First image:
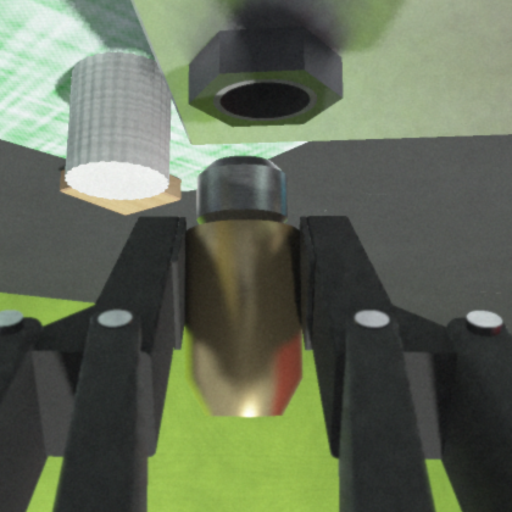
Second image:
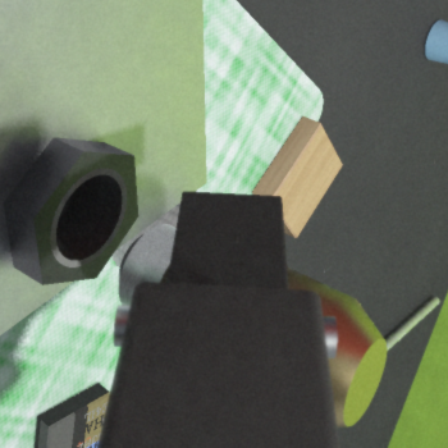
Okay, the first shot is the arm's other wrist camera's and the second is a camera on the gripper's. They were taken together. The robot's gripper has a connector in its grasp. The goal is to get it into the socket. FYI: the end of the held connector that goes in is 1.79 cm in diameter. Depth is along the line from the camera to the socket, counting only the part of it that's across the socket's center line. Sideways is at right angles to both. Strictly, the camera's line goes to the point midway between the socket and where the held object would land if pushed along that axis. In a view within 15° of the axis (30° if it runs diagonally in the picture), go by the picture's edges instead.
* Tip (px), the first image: (241, 165)
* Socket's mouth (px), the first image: (265, 101)
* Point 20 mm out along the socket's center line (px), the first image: (265, 196)
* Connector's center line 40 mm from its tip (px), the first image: (243, 366)
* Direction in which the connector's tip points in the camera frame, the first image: [0.00, -0.98, 0.18]
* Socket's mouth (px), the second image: (90, 217)
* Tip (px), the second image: (140, 262)
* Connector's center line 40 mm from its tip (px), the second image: (317, 356)
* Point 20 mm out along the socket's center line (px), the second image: (165, 256)
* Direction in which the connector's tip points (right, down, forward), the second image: [-0.80, -0.25, 0.54]
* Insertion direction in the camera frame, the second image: [-0.80, -0.26, 0.54]
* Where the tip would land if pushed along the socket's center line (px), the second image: (92, 236)
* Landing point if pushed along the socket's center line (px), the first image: (241, 102)

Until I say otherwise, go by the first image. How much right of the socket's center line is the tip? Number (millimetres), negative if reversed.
-4.8

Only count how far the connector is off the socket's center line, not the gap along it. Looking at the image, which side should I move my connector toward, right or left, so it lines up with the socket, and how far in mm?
Right, 4.8 mm

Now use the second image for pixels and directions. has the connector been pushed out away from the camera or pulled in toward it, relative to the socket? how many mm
pushed out away from the camera, 3.6 mm

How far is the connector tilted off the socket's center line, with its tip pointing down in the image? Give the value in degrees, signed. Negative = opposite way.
0
